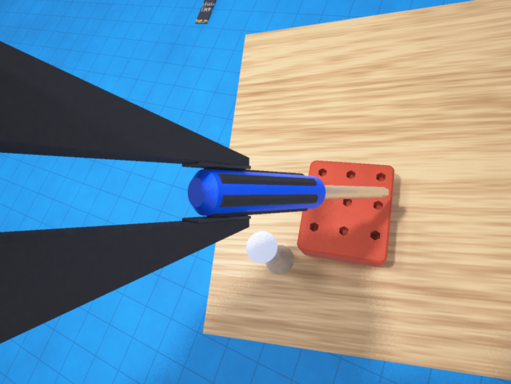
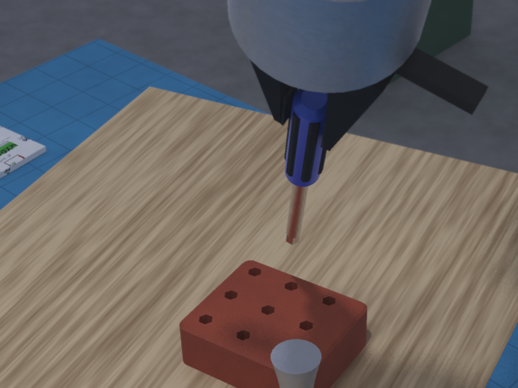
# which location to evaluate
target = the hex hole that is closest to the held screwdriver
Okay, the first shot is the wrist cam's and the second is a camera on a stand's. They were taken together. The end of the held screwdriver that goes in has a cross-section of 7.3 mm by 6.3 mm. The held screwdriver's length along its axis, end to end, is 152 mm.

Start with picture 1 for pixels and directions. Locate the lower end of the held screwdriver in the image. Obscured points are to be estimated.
(384, 192)
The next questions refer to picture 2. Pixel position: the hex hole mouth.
(291, 286)
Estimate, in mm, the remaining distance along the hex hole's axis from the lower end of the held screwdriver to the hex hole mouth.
30 mm
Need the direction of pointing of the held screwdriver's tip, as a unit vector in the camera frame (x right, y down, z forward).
[-0.03, 0.39, 0.92]
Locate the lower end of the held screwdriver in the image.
(292, 238)
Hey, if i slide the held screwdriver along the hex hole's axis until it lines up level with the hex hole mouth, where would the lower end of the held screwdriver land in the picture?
(293, 284)
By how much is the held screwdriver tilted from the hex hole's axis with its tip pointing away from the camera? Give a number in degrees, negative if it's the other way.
32
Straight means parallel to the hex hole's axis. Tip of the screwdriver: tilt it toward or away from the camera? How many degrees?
Toward, 32°
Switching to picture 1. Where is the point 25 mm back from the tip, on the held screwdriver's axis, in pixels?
(367, 192)
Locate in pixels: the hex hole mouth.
(378, 205)
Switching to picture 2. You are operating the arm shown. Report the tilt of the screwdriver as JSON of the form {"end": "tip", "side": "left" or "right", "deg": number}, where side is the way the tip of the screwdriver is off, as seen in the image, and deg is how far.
{"end": "tip", "side": "left", "deg": 4}
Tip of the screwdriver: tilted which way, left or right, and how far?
4° to the left
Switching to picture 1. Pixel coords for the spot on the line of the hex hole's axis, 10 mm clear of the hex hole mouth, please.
(379, 201)
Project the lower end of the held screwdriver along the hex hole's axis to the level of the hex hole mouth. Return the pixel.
(380, 205)
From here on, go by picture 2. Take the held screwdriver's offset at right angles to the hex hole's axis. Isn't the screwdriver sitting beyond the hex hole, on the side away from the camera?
Yes
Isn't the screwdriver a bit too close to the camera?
No
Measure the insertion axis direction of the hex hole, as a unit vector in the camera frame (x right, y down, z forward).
[0.04, 0.82, 0.57]
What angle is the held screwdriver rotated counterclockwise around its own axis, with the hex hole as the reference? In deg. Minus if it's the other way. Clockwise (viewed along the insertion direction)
1
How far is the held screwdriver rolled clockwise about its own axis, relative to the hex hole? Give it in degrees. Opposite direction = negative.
-1
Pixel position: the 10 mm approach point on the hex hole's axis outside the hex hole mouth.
(290, 271)
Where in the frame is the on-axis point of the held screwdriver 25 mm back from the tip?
(294, 220)
